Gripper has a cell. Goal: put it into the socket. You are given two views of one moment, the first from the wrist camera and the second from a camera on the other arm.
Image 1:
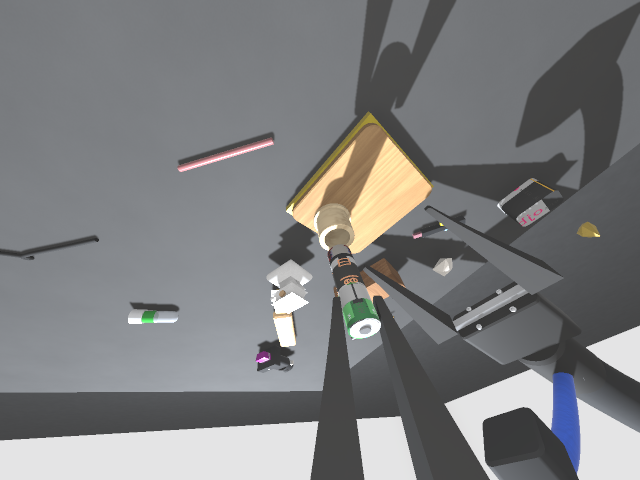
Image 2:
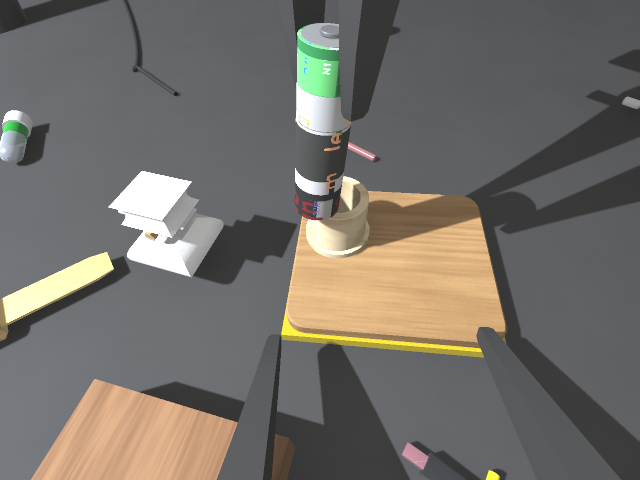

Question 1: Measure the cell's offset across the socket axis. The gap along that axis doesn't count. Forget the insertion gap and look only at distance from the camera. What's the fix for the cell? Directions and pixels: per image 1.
Move it toward the camera.
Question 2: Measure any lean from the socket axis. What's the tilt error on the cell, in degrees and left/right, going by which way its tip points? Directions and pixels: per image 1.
3° left
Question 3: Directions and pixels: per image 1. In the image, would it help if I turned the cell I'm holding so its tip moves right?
Yes
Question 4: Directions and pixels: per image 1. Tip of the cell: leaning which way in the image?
Left
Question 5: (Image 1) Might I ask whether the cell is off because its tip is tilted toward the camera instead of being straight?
No
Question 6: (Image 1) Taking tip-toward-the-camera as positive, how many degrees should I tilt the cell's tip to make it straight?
5 degrees
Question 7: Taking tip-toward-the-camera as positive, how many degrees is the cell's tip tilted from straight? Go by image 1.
-5 degrees
